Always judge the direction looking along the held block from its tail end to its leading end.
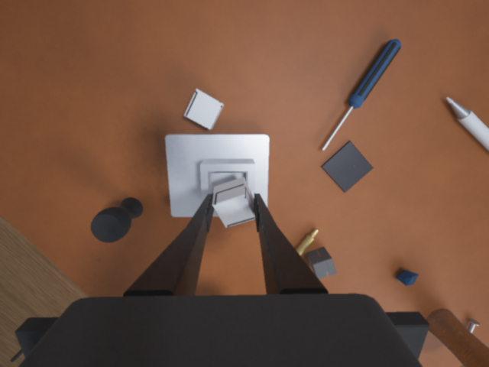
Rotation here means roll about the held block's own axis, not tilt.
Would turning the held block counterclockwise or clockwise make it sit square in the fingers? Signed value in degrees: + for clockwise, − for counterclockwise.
22

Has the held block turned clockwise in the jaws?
no
